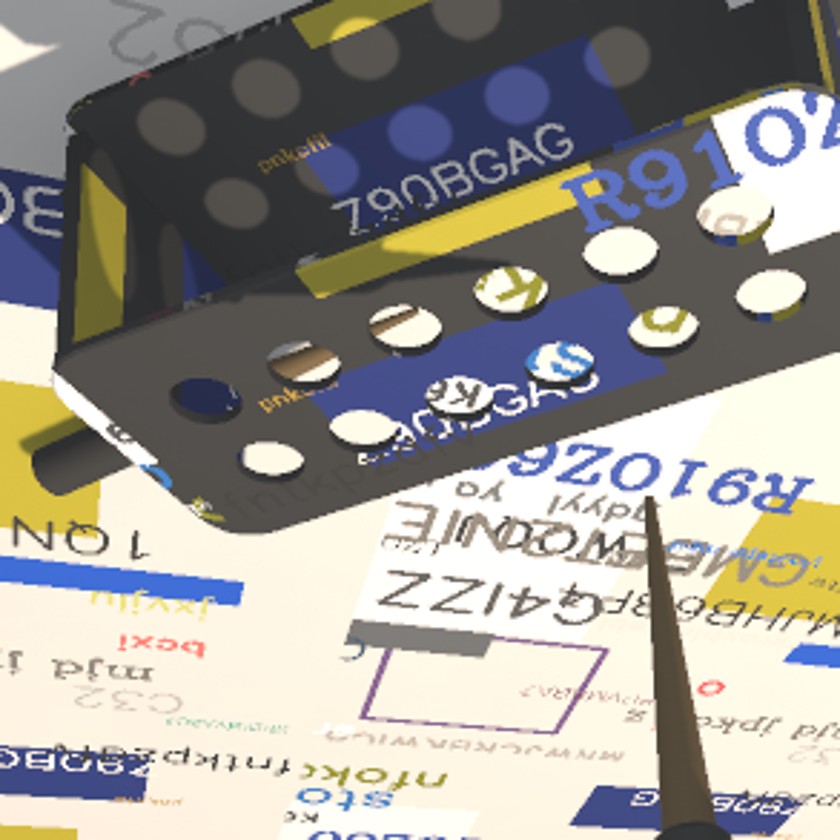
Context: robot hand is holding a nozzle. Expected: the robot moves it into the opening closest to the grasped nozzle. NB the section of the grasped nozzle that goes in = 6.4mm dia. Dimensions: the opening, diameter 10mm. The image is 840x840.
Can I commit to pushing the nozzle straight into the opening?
Yes. It's lined up and straight, so push it straight in.
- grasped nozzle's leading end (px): (649, 498)
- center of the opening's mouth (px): (621, 256)
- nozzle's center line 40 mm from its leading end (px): (685, 794)
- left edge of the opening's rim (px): (583, 260)
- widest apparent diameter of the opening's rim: 76 px
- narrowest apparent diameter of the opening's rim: 56 px
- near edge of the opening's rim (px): (617, 228)
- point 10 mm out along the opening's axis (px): (628, 317)
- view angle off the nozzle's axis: 55°
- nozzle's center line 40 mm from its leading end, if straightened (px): (683, 794)
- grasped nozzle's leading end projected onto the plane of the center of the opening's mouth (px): (621, 262)
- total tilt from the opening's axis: 0°
